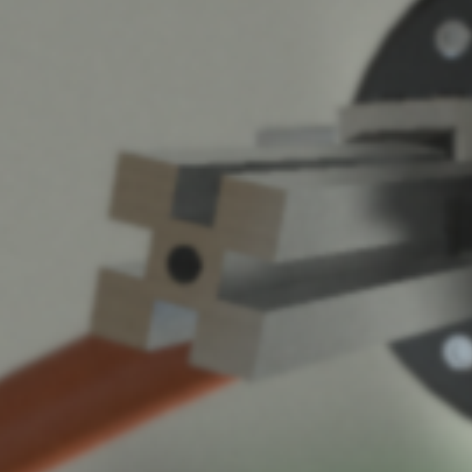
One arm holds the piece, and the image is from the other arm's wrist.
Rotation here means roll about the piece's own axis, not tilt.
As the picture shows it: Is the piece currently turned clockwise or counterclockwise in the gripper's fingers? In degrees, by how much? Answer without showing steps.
clockwise, 14°
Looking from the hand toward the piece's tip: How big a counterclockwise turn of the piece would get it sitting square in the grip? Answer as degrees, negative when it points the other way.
-14
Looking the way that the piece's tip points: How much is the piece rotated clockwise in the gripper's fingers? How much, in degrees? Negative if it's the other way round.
-14
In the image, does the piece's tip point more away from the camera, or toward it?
toward
